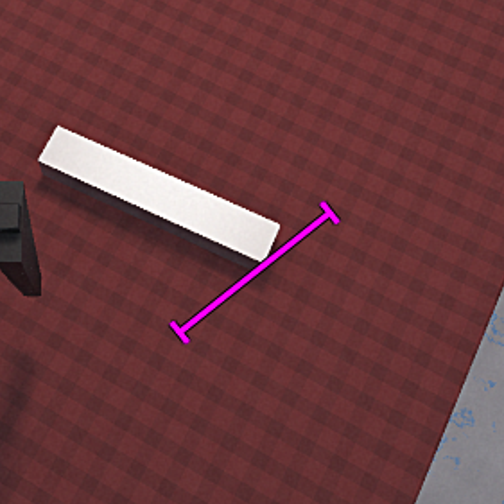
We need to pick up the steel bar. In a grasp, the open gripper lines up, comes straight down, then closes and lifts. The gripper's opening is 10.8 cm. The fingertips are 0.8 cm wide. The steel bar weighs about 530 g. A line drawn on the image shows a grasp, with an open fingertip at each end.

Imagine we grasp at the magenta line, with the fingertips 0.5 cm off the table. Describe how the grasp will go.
It slips out as the fingers close.
